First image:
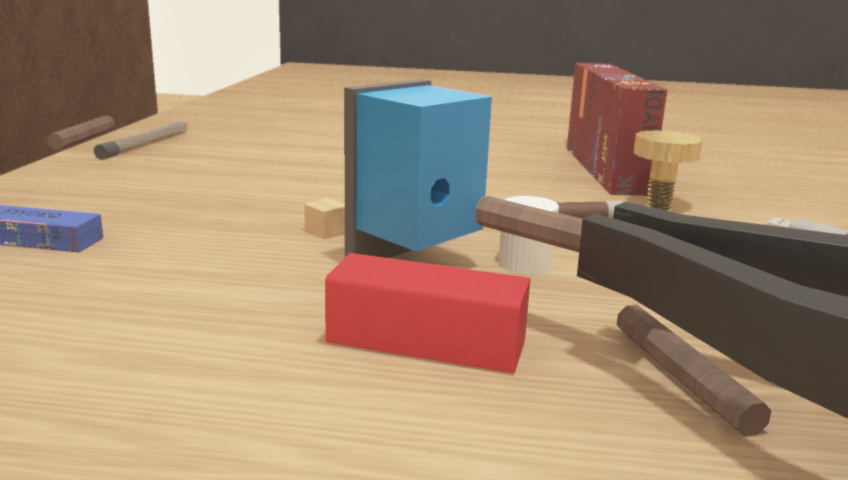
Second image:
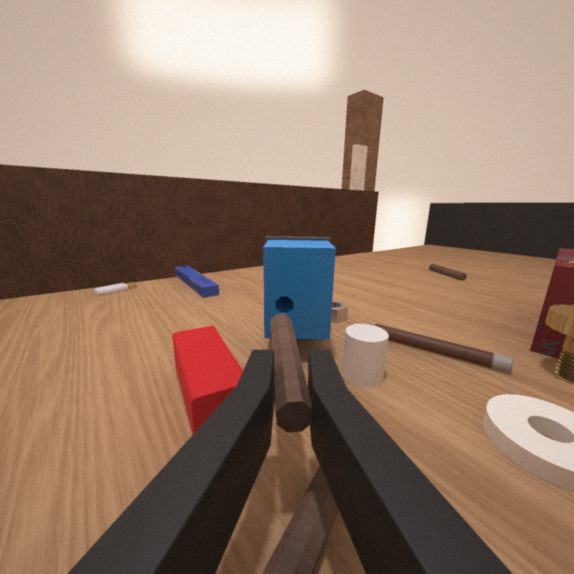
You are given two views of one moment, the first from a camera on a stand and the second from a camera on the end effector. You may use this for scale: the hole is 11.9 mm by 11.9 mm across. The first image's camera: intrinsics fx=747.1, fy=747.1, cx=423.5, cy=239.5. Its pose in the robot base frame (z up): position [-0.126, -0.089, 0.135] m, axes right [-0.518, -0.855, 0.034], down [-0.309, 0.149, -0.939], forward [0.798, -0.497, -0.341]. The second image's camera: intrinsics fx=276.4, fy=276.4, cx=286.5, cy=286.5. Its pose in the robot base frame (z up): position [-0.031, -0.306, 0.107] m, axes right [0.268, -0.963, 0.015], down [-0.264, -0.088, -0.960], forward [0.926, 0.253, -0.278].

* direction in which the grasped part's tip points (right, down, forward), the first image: [-0.78, -0.24, 0.58]
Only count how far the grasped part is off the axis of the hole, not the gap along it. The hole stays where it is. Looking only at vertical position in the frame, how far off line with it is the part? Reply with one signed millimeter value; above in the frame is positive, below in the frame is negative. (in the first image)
-2 mm
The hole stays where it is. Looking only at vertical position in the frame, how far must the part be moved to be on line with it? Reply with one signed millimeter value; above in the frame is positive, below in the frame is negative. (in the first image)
+2 mm
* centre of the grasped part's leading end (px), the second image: (280, 323)
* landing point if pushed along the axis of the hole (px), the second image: (282, 307)
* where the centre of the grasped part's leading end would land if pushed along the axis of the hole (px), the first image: (437, 196)
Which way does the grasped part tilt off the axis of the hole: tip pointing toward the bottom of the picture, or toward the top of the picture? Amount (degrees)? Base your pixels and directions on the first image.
2 degrees down
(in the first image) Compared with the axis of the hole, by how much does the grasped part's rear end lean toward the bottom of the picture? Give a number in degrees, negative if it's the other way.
-2
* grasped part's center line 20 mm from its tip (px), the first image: (525, 221)
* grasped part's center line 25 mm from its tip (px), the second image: (283, 344)
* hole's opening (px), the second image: (284, 305)
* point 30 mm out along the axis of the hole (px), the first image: (494, 208)
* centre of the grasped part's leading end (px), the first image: (483, 210)
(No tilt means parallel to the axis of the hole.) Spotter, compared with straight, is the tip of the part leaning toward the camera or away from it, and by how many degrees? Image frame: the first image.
Toward the camera, 5°
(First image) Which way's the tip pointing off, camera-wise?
Toward the camera.
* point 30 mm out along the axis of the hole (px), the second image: (283, 323)
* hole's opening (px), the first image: (440, 192)
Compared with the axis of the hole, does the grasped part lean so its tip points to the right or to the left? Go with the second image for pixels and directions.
left
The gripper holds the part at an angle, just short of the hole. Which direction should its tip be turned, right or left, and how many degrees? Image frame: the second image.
Right, 6 degrees
